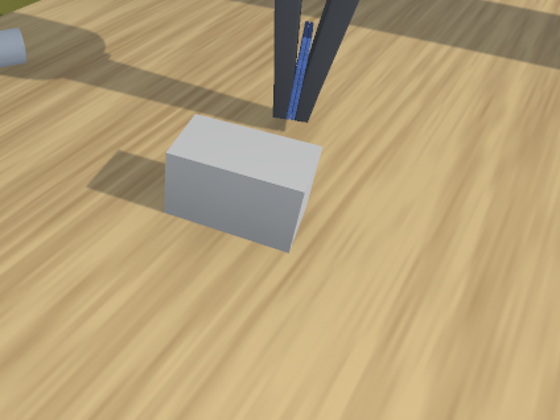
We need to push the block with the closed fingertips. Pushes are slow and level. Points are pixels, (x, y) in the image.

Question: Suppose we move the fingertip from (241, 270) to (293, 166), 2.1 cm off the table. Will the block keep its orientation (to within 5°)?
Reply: No
